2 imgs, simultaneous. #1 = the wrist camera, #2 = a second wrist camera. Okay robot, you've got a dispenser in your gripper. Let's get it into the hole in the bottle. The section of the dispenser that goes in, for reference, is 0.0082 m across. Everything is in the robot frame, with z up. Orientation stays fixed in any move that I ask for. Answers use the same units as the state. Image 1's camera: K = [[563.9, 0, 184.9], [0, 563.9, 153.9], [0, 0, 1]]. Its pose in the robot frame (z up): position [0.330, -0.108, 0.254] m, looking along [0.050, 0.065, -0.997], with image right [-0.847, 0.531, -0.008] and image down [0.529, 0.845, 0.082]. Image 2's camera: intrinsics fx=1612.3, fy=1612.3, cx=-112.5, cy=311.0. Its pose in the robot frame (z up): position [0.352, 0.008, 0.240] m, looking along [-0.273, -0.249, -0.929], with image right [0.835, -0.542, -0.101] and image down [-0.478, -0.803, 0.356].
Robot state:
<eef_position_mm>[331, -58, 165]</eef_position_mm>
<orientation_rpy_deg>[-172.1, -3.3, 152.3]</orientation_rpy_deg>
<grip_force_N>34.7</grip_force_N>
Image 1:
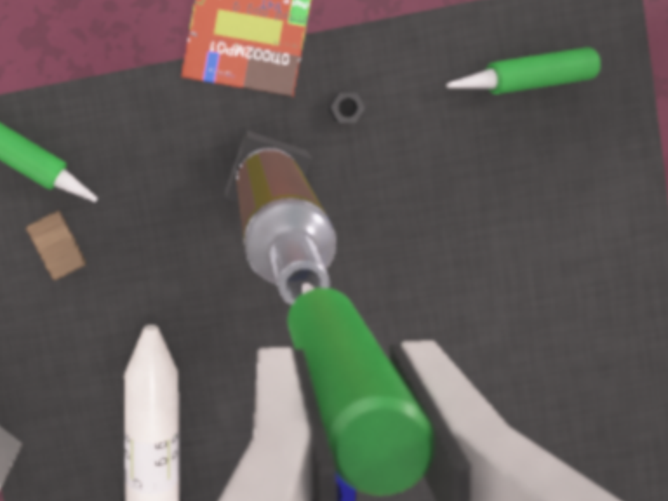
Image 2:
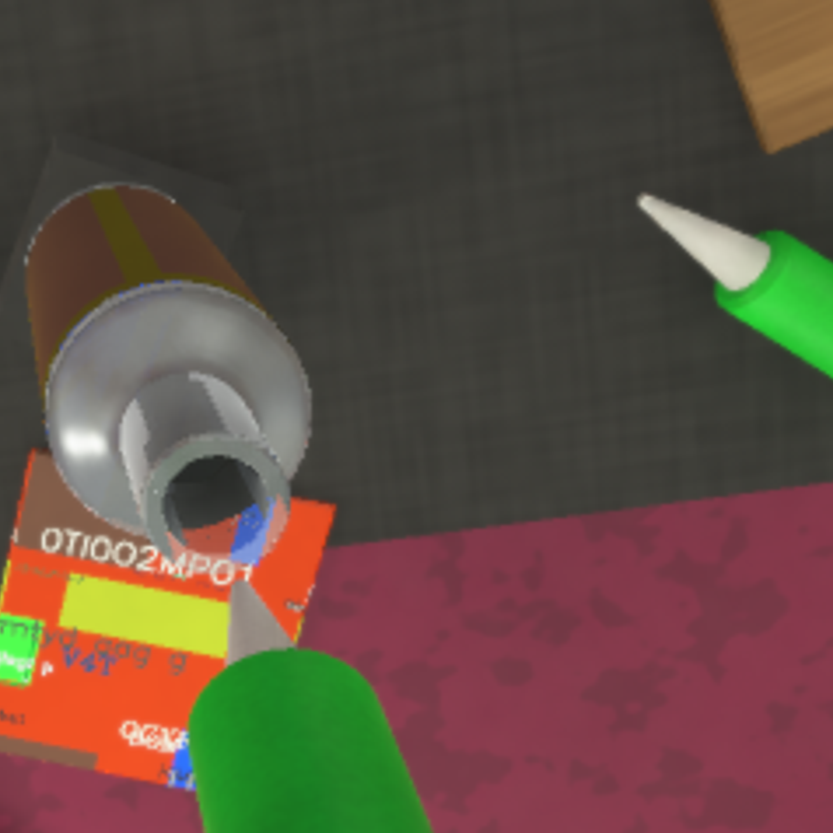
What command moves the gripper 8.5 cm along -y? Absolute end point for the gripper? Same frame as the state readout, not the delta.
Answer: [331, -143, 165]
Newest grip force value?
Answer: 34.7 N
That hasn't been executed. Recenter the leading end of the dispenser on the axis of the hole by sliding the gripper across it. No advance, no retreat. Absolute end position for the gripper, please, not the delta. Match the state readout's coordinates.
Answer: [332, -54, 164]
